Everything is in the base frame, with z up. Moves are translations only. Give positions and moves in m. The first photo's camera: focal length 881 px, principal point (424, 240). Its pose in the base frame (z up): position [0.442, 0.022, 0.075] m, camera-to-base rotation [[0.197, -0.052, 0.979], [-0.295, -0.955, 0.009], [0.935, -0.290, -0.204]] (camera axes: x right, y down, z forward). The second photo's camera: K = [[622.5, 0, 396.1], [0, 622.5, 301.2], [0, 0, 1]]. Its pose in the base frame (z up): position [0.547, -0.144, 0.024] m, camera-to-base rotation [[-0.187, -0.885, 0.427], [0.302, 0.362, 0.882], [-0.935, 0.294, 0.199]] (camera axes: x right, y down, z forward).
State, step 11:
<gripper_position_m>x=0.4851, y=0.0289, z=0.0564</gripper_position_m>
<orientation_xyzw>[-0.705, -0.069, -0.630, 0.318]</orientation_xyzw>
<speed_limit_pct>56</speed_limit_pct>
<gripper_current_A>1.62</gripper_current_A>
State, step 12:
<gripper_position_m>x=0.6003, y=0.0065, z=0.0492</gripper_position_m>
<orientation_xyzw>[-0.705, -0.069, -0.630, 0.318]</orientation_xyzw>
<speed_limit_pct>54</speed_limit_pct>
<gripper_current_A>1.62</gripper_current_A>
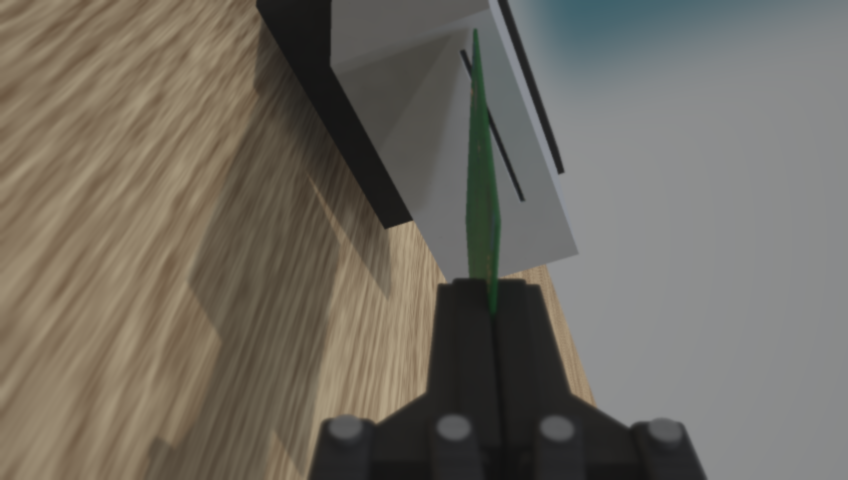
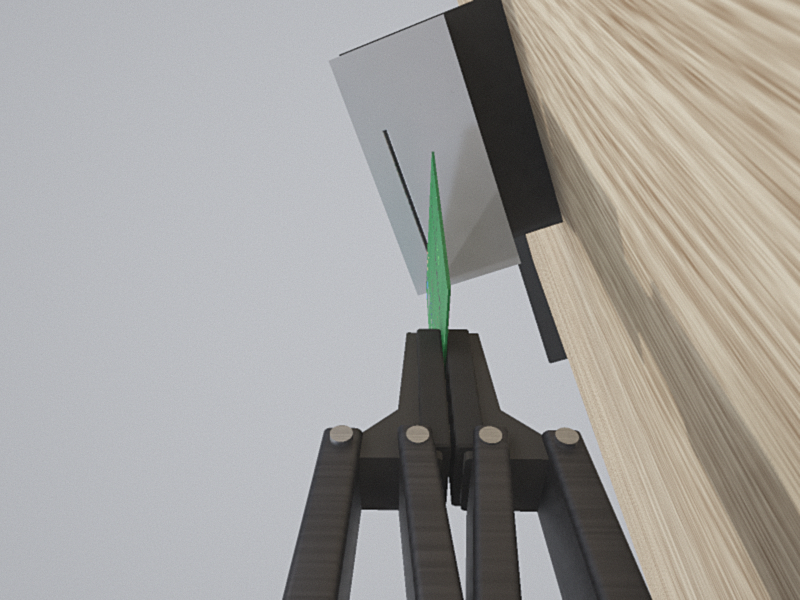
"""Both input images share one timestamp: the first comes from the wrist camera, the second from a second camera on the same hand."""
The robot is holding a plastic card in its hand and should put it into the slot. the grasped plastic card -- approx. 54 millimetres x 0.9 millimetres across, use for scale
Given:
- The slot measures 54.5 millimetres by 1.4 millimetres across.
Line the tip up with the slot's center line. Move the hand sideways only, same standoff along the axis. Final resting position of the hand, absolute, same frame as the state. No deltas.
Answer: x=0.6061, y=0.0006, z=0.0539
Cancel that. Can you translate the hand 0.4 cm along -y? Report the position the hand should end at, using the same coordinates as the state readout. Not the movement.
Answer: x=0.6003, y=0.0025, z=0.0492
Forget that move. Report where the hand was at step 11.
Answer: x=0.4851, y=0.0289, z=0.0564
